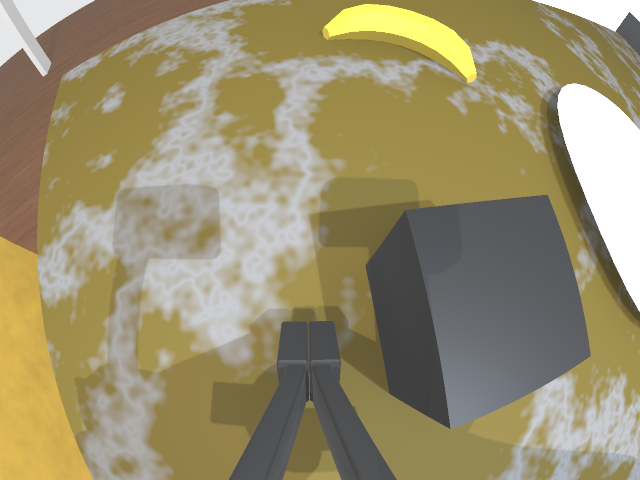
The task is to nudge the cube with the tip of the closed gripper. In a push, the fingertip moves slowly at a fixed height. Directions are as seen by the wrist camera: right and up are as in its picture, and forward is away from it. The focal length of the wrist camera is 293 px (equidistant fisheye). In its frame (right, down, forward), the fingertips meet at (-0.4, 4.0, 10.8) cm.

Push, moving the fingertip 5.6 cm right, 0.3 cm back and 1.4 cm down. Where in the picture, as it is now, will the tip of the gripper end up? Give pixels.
(443, 368)

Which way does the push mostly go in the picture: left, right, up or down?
right

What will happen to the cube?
It slides, and turns counterclockwise by about 35° (seen from above).
